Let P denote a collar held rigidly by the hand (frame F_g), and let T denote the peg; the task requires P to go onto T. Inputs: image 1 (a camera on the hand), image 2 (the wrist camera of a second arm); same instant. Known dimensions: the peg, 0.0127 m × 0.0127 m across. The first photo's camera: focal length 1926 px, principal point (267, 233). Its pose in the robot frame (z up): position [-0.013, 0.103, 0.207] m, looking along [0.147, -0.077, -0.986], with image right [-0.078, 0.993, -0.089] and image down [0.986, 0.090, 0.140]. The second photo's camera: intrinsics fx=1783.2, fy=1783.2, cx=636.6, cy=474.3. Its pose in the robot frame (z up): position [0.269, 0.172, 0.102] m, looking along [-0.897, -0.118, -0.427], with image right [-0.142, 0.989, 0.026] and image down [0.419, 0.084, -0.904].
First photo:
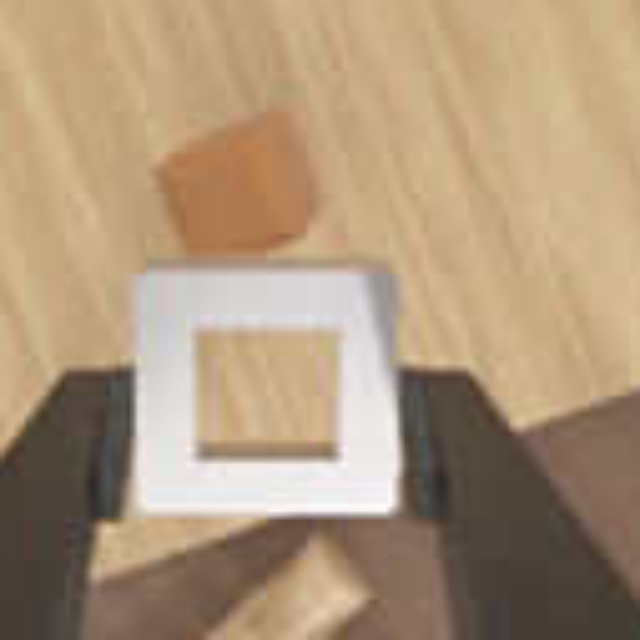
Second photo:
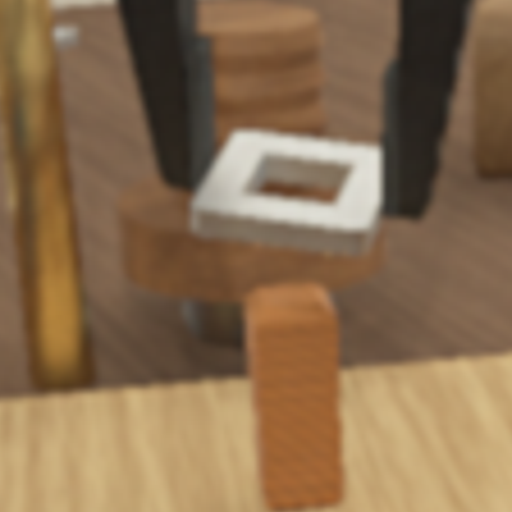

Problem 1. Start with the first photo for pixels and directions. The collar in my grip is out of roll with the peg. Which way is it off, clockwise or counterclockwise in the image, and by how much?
Clockwise, by 22°.

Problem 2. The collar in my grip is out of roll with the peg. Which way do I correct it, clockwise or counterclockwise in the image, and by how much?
Counterclockwise, by 22°.

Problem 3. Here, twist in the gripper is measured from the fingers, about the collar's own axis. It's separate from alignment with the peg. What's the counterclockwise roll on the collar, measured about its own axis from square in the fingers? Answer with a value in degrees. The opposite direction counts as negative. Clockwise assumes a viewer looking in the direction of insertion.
0

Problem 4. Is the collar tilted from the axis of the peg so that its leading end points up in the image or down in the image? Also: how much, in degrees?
up, 11 deg

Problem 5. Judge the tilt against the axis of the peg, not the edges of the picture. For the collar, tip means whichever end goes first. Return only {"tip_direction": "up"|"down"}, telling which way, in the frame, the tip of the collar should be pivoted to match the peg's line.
{"tip_direction": "down"}

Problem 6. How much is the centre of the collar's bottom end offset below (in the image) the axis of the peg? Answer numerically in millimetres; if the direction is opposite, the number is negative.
13.9
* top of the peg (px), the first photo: (226, 205)
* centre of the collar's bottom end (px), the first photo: (267, 376)
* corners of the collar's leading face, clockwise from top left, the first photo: (136, 255), (397, 255), (391, 492), (142, 492)
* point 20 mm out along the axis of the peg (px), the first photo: (203, 232)
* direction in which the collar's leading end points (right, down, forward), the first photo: [0.00, -0.32, 0.95]
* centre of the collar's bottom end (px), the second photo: (299, 206)
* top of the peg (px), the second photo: (289, 295)
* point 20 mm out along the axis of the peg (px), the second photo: (281, 170)
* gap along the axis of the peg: 18.7 mm
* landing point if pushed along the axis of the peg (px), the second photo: (306, 328)
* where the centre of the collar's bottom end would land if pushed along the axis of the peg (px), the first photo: (282, 338)

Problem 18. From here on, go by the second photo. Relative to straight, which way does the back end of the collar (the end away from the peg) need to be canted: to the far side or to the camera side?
Far side

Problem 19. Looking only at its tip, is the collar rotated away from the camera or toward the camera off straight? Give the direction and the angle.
Away from the camera, 12°
